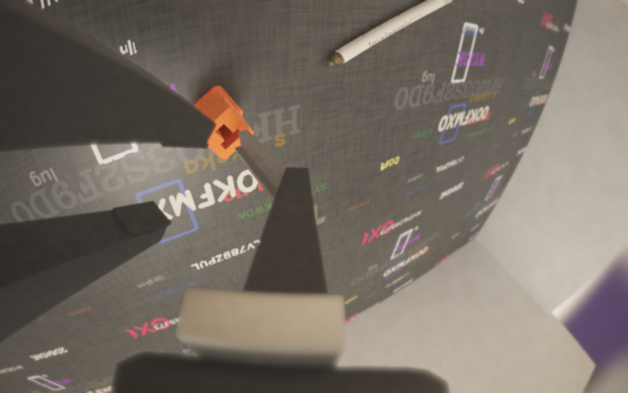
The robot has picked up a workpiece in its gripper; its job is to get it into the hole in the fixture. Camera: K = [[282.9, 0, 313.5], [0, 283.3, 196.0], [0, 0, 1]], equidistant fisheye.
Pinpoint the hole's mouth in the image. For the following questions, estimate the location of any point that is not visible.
(227, 134)
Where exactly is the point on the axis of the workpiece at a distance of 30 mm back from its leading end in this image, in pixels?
(272, 172)
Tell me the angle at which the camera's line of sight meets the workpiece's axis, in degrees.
34°
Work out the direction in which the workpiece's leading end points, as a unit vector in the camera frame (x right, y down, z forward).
[-0.55, -0.56, 0.62]
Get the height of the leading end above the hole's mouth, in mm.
8.7 mm
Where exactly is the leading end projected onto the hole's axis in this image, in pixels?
(231, 143)
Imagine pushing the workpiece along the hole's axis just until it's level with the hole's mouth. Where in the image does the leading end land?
(238, 131)
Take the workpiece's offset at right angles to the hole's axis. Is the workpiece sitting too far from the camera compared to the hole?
Yes
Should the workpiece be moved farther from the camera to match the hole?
No
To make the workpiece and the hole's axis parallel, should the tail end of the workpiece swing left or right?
left
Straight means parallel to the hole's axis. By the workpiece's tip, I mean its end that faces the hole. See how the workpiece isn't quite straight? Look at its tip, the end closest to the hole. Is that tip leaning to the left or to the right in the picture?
Left
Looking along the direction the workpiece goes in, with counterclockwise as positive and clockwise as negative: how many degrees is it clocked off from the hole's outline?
-30°
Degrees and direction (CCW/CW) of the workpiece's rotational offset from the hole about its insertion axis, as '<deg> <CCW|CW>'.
30 CW
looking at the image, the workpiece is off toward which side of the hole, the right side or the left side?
the right side
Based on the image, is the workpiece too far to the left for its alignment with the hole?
No
